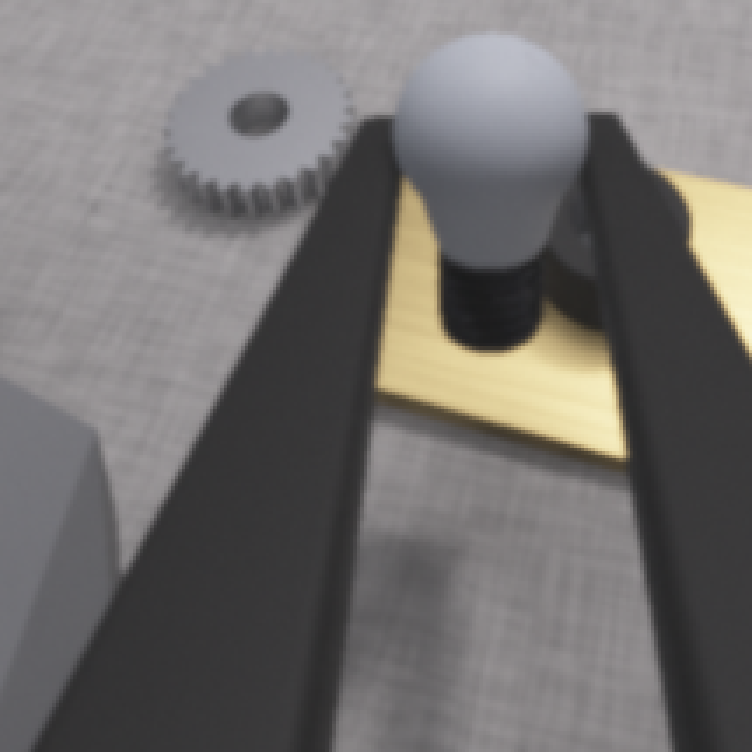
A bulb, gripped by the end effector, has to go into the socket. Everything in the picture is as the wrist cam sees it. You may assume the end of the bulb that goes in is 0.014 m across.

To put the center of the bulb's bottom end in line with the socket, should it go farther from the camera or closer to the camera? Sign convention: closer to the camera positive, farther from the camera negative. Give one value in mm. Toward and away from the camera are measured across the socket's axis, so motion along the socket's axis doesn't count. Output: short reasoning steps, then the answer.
Bottom at (490, 320), socket at (615, 216)
Gap along the axis ≈ 19.1 mm
Pushed straight in, it lands at (492, 388)
Its miss has a component of 180.9 px closer to the camera
Scale that way ≈ 5.72 px/mm
Offset = 180.9 / 5.72 = 31.6 mm
So: -31.6
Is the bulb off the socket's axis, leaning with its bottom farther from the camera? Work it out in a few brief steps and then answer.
If it were straight, the bulb would be seen about 30° from end-on
It's seen about 49° from end-on
Its top leans 49 - 30 = 19° farther from the camera, so its bottom points closer to the camera
So: no
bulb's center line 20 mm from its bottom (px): (490, 192)
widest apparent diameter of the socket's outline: 92 px
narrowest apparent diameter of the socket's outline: 75 px
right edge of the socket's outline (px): (661, 220)
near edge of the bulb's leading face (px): (484, 357)
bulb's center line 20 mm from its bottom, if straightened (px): (488, 232)
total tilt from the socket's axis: 19°
